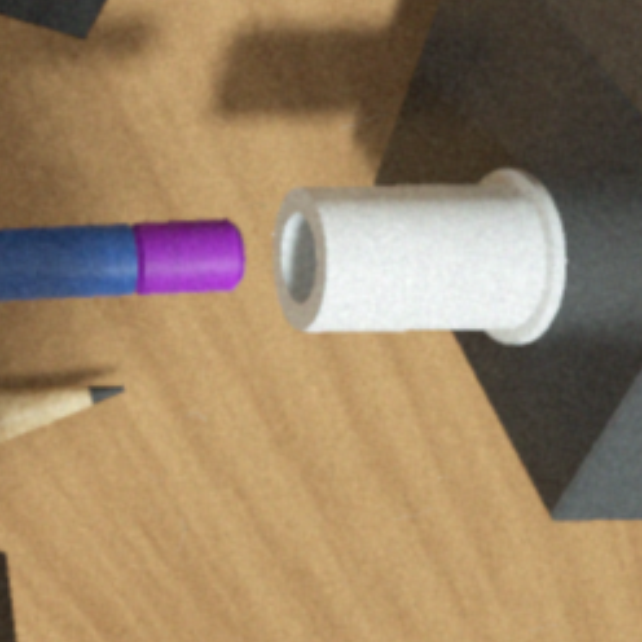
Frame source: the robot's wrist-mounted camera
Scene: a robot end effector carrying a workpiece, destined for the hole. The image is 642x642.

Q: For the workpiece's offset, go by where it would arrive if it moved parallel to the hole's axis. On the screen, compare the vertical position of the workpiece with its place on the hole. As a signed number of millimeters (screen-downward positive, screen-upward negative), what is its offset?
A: -0.7 mm
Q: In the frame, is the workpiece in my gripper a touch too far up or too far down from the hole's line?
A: up
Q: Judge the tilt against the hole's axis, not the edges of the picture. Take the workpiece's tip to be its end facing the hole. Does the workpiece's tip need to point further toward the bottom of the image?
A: Yes
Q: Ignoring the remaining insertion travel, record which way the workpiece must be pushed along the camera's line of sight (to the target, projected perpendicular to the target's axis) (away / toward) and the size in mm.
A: Away, 12.1 mm
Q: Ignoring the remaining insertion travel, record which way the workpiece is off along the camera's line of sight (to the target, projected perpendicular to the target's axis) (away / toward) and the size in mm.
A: Toward, 12.1 mm
